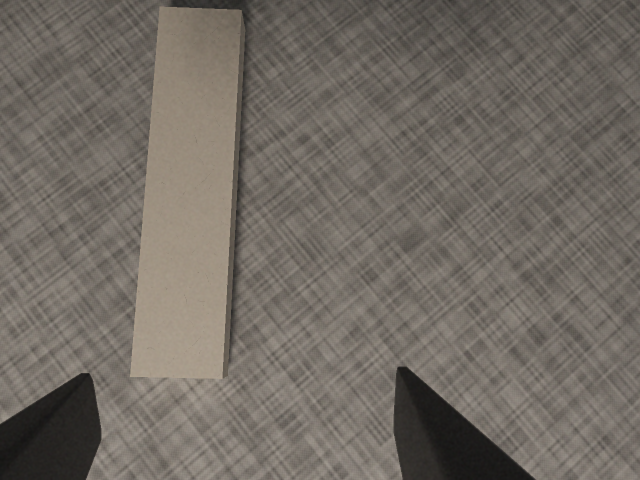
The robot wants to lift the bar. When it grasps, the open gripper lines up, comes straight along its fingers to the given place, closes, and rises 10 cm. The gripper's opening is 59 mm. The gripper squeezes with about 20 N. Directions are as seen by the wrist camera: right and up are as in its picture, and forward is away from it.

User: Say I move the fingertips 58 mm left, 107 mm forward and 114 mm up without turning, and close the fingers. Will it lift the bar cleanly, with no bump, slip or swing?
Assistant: No

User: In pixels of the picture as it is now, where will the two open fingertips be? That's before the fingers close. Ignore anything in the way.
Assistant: (61, 34) and (212, 34)
